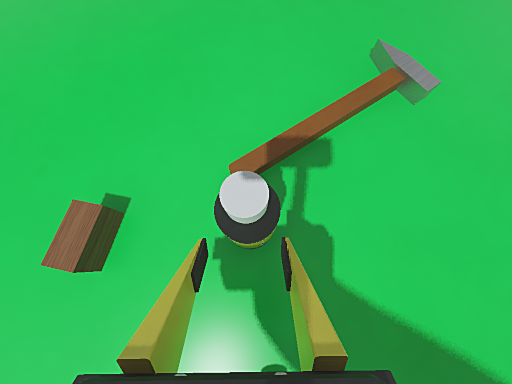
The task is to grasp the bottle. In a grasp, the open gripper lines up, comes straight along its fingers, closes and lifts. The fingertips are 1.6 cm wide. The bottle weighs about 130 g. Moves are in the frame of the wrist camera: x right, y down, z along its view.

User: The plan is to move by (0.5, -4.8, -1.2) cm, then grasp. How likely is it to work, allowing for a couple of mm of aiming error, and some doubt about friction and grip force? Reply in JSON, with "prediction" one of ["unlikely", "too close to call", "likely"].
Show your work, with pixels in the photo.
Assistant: Open fingertips: (211, 179) and (290, 178)
Their height above the table: 9.7 cm
Way in: clear.
The fingers overlap it by 3.6 cm from their tips.
Width at the pads: 2.9 cm
Once gripped, the pads press on it head-on.
Weight: about 130 g
Center of mass: (249, 217)
The pads can hold that.
Answer: {"prediction": "likely"}
